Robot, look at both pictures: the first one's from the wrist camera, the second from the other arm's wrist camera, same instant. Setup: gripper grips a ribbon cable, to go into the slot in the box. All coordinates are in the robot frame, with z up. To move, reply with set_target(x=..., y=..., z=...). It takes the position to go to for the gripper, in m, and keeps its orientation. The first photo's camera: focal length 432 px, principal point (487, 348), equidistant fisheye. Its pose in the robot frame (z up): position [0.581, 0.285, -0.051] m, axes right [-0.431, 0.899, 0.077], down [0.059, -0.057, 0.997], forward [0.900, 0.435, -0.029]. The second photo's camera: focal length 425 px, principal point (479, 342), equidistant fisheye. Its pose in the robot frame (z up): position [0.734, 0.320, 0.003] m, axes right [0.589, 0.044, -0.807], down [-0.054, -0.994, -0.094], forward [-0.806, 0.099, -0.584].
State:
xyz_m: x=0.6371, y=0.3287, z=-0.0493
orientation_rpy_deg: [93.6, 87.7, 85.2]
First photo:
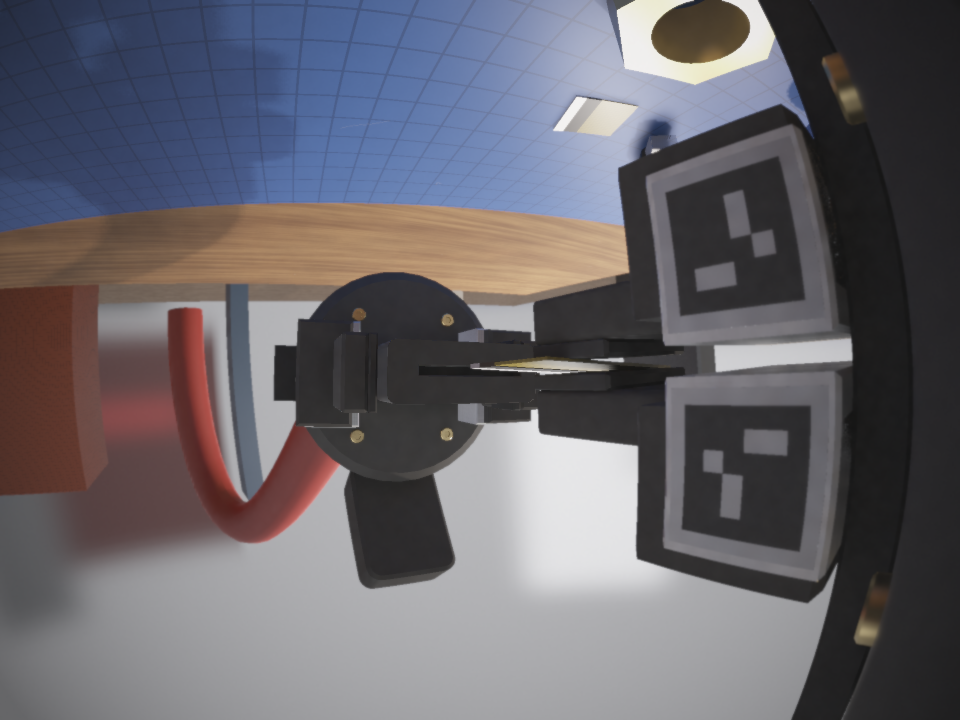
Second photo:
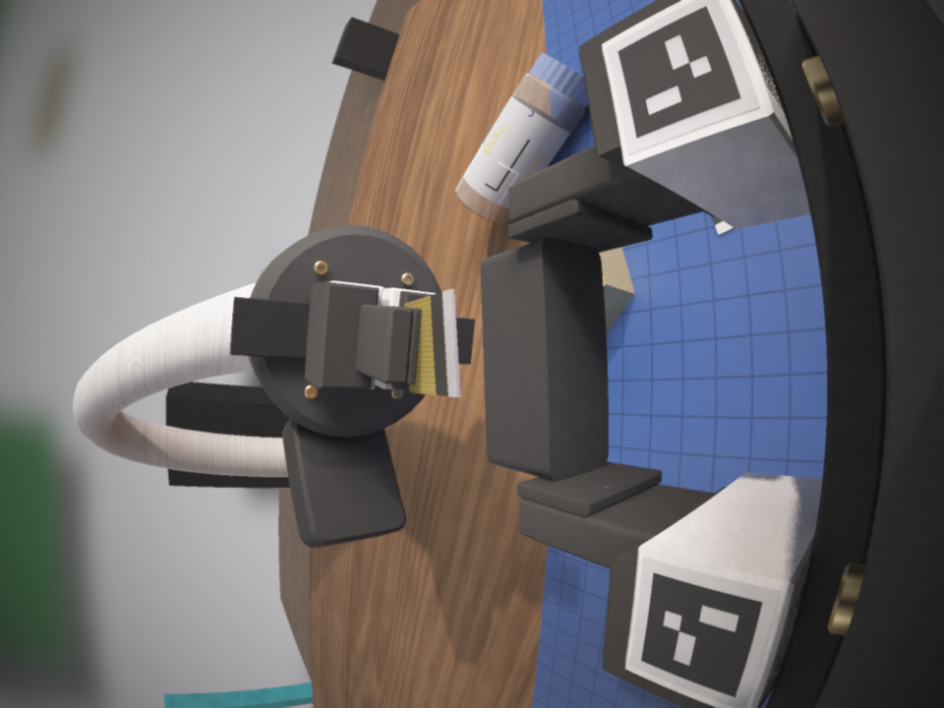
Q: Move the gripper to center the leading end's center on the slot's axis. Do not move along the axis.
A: set_target(x=0.6371, y=0.3258, z=-0.0497)
